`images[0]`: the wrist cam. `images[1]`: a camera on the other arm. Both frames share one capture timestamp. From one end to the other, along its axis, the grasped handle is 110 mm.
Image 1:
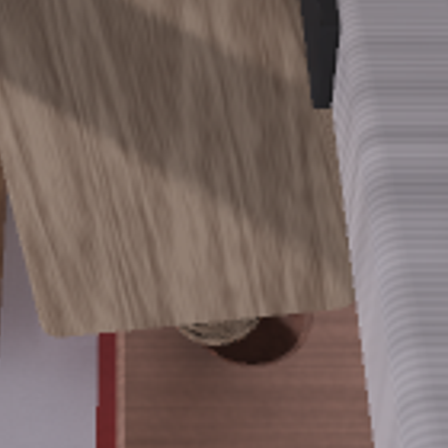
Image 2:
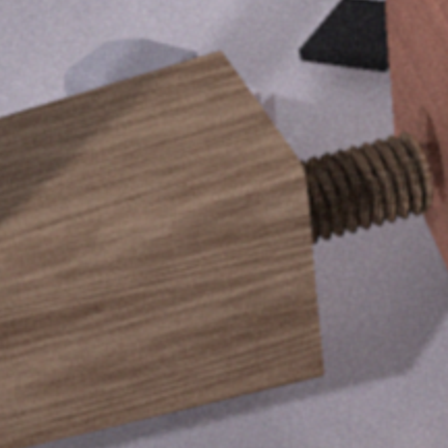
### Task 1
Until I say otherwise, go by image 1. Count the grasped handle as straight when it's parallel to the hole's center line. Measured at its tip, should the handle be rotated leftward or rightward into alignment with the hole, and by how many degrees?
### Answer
Leftward, 9°
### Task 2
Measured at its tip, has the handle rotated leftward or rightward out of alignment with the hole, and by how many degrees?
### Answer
Rightward, 9°
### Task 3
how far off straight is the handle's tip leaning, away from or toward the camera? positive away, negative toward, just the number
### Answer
+2°
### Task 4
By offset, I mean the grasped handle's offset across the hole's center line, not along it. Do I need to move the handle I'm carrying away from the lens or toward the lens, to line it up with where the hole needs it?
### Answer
I need to move it away from the lens.
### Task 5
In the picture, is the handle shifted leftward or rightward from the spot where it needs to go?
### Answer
It's shifted leftward.
